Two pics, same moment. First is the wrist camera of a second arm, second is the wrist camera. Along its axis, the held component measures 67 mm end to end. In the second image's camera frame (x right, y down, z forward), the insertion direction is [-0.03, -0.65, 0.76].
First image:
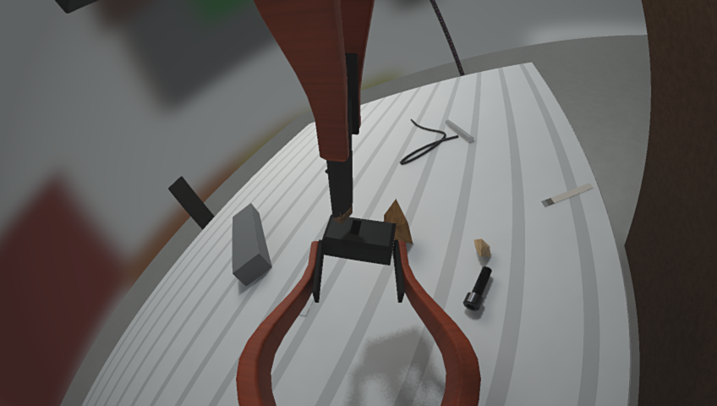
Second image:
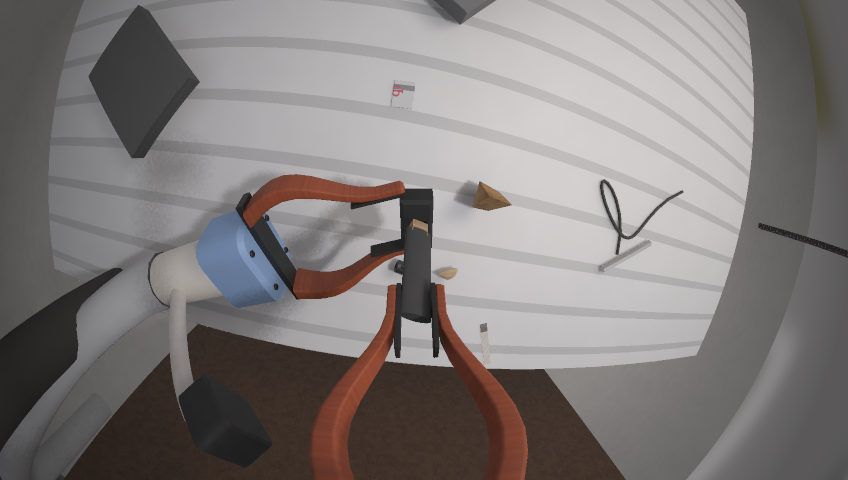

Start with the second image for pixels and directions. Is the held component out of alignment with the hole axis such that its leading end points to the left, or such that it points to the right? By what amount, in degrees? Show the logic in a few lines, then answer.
Leading end at (418, 224)
50 mm back along its center line: (416, 288)
If it were straight, that would be at (420, 286)
The difference has a component of 3.8 px to the left
At about 2.04 px/mm, that's 3.8 / 2.04 = 1.9 mm
Its tail end leans asin(1.9 / 50) = 2° that way, so its leading end points to the right
=> 2 degrees right

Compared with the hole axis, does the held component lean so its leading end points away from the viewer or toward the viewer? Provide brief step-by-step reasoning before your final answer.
Leading end at (418, 224)
50 mm back along its center line: (416, 288)
If it were straight, that would be at (420, 286)
The difference has a component of 2.0 px away from the viewer
At about 1.32 px/mm, that's 2.0 / 1.32 = 1.5 mm
Its tail end leans asin(1.5 / 50) = 2° that way, so its leading end points toward the viewer
=> Toward

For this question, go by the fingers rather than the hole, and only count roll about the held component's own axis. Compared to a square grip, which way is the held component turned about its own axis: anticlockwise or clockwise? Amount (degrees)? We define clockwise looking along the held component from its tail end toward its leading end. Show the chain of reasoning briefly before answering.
Across its leading end, its midline runs from (411, 221) to (425, 226)
Square in the fingers, that would run from (411, 223) to (426, 224)
So it's rolled about 26° clockwise
=> 26 degrees clockwise

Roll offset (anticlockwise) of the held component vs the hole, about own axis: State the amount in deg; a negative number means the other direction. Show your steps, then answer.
Across its leading end, its midline runs from (411, 221) to (425, 226)
Matched to the hole, that would run from (411, 223) to (426, 224)
So it's rolled about 26° clockwise
=> -26

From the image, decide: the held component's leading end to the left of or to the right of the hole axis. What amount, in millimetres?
0.2 mm left

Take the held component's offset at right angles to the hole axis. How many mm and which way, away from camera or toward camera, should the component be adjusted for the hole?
6.5 mm away from the camera.

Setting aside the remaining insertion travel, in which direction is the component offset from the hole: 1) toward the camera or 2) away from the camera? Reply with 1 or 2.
1

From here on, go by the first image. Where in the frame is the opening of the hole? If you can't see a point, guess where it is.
(355, 227)

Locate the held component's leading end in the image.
(343, 216)

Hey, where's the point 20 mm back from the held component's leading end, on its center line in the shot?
(341, 191)

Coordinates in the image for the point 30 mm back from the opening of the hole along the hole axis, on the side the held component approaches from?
(354, 188)

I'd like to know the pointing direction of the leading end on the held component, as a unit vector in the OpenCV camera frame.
[0.00, 0.66, 0.75]

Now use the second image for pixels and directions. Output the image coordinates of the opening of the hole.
(419, 224)

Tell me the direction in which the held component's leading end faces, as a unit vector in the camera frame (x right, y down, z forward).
[0.01, -0.67, 0.74]

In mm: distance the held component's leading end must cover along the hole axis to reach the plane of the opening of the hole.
7.9 mm

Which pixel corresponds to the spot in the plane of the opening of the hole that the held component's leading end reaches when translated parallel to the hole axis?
(418, 216)

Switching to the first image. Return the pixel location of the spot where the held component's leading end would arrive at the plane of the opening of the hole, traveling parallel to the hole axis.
(344, 226)

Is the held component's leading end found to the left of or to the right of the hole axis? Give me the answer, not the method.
Left

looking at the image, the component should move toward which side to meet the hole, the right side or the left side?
the right side
